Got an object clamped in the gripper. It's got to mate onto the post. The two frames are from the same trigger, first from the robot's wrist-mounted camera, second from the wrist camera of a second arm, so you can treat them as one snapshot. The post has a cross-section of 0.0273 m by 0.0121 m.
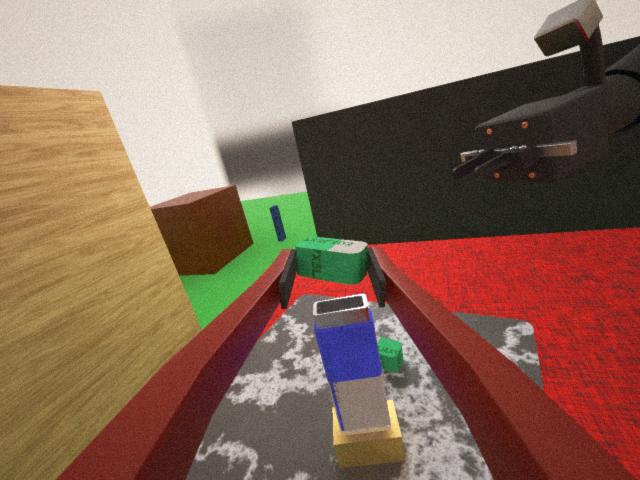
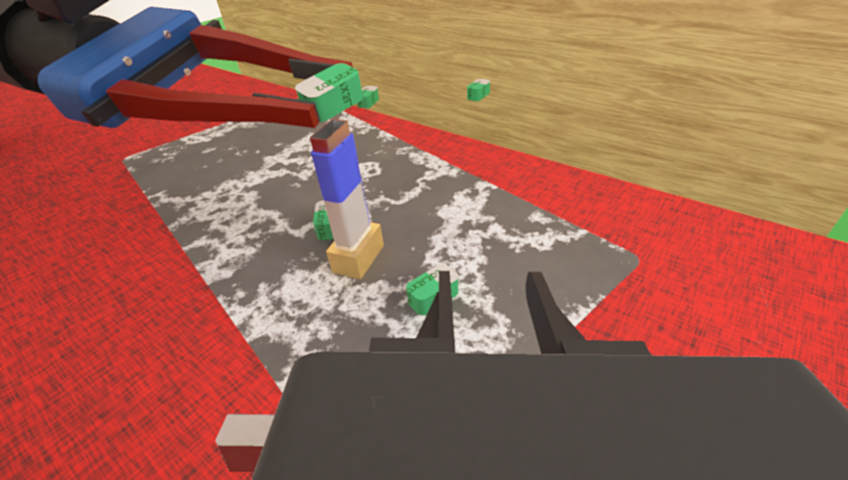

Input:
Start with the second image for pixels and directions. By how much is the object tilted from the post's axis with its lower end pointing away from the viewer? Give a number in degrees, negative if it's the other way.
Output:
10

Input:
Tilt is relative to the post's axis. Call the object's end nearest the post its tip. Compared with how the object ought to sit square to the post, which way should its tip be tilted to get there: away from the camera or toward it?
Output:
Toward it

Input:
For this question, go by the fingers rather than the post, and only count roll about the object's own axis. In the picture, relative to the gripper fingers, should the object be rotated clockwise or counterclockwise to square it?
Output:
It should be rotated counterclockwise.

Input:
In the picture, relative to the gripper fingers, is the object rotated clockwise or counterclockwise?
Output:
It's rotated clockwise.

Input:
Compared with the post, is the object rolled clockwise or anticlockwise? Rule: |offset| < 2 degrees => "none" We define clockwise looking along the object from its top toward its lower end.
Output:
clockwise

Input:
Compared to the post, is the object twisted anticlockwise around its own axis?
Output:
no

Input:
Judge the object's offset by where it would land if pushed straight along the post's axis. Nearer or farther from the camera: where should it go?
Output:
farther

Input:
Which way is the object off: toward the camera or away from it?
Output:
Toward the camera, 2.6 mm.
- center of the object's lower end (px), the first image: [331, 273]
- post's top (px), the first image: [339, 304]
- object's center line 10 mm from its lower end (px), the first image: [331, 255]
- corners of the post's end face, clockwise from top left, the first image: [313, 302], [365, 293], [368, 306], [312, 315]
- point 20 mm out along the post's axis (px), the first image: [332, 269]
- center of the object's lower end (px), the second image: [333, 105]
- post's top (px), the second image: [329, 129]
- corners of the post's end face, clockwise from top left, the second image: [308, 138], [332, 118], [349, 120], [326, 140]
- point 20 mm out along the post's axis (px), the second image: [321, 95]
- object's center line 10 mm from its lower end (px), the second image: [329, 89]
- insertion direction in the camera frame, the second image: [0.07, 0.76, 0.65]
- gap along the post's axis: 14.8 mm
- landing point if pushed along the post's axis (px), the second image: [339, 129]
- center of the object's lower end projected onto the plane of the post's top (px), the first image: [337, 298]
